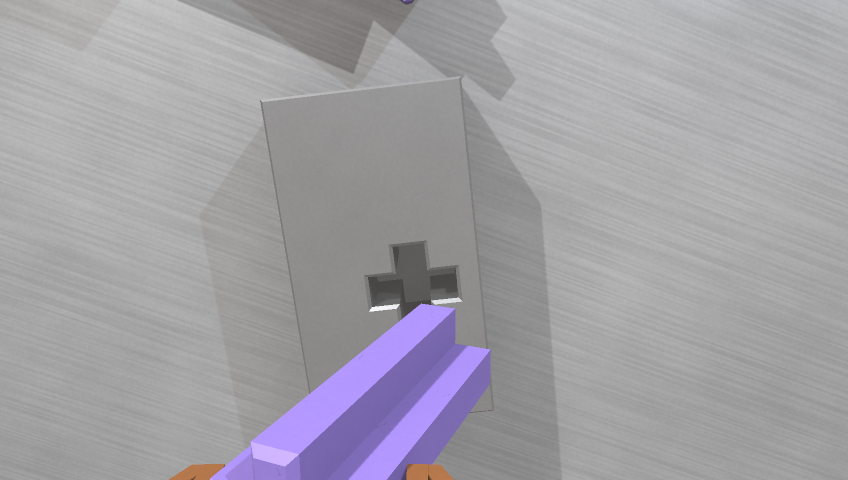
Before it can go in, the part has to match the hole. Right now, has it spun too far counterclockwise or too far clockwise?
clockwise

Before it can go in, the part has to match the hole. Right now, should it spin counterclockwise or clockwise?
counterclockwise

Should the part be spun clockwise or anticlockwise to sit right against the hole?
anticlockwise

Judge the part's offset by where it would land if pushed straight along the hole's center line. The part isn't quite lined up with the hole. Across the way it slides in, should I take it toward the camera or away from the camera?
toward

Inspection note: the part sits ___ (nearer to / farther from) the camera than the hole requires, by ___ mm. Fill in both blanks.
Farther from, 1.6 mm

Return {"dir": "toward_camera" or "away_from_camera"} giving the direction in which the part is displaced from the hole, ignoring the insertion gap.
{"dir": "away_from_camera"}

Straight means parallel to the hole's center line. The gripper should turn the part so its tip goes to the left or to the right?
So the tip goes to the left.

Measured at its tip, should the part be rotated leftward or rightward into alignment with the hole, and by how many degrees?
Leftward, 23°

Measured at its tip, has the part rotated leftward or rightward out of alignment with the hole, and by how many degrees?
Rightward, 23°

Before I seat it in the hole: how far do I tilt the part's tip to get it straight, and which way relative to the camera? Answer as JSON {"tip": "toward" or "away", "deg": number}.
{"tip": "away", "deg": 2}

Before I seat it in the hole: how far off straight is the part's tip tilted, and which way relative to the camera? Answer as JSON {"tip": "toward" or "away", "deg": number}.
{"tip": "toward", "deg": 2}

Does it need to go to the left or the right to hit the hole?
left
